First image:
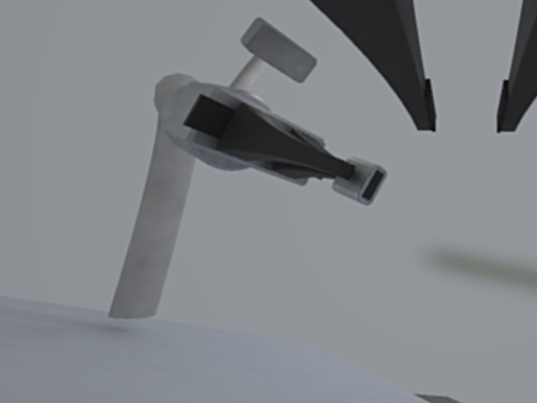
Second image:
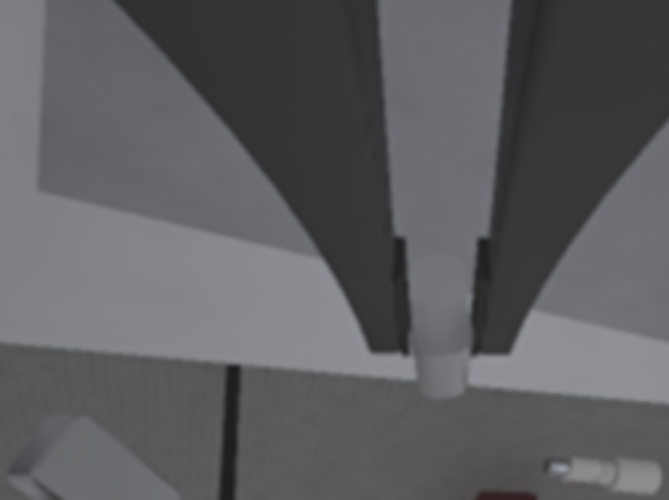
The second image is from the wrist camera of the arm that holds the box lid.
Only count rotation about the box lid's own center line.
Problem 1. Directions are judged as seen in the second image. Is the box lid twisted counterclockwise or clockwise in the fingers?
counterclockwise
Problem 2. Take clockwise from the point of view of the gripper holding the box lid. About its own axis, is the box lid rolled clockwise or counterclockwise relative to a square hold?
counterclockwise
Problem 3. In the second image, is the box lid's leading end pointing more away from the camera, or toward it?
away
